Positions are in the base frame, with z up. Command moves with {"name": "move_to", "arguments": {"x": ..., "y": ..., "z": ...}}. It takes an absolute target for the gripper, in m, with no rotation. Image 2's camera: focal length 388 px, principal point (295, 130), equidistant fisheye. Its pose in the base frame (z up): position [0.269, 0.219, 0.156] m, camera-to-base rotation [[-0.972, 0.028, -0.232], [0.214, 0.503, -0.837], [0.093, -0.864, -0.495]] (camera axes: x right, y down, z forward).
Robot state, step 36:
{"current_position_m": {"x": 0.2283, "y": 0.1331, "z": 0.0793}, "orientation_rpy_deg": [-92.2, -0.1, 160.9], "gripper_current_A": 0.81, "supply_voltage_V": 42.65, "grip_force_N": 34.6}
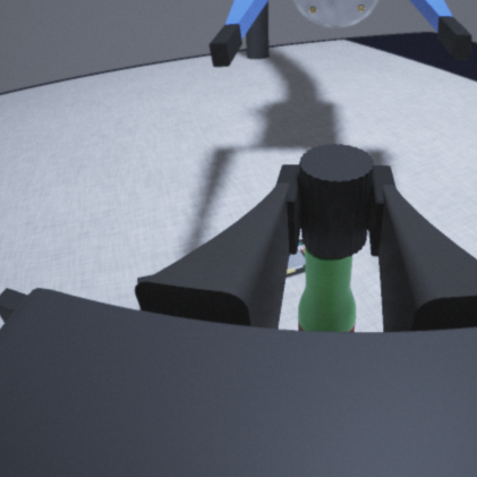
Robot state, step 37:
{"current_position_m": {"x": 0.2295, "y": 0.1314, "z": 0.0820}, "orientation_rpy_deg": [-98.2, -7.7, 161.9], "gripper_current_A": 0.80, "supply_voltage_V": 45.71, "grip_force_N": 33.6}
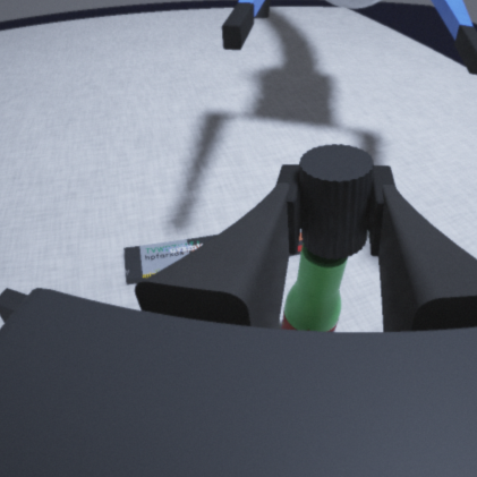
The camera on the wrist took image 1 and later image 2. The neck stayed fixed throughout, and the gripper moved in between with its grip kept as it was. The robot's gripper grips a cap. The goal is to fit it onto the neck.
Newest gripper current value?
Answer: 0.80 A
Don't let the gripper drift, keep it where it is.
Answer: {"name": "move_to", "arguments": {"x": 0.2295, "y": 0.1314, "z": 0.0820}}
